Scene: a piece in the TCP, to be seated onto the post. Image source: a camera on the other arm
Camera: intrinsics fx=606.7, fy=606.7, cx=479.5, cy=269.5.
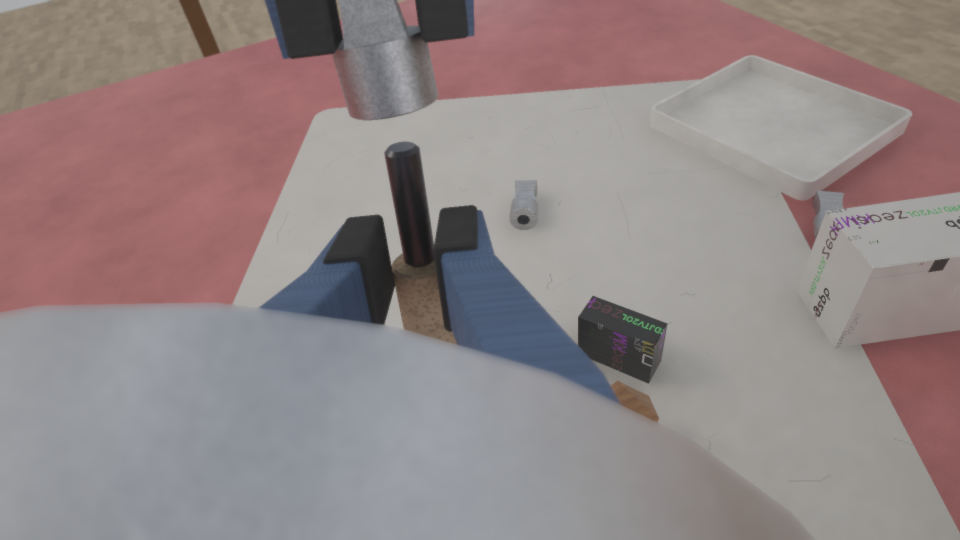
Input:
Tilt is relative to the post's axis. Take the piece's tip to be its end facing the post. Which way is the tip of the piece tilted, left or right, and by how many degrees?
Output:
Right, 4 degrees

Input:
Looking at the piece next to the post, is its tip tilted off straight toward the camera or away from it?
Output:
Its tip is tilted off toward the camera.

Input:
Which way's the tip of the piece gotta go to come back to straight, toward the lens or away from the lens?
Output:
Away

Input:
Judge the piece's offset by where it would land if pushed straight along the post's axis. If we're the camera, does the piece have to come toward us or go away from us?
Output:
away from us

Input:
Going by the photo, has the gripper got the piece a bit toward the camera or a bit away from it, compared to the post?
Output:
A bit toward the camera, 1.4 mm.
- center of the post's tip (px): (401, 146)
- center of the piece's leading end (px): (394, 105)
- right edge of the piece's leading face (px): (438, 96)
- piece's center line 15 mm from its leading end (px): (374, 26)
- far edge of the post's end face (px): (400, 141)
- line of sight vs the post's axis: 70 degrees
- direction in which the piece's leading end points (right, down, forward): [0.17, 0.85, 0.50]
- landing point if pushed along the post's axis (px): (401, 149)
